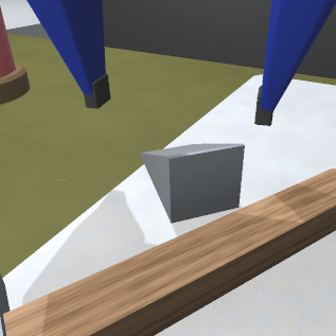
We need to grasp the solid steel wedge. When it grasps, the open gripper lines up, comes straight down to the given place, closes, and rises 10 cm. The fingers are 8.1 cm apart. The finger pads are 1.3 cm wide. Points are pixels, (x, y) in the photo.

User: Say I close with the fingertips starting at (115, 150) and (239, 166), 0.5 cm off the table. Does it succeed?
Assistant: No.
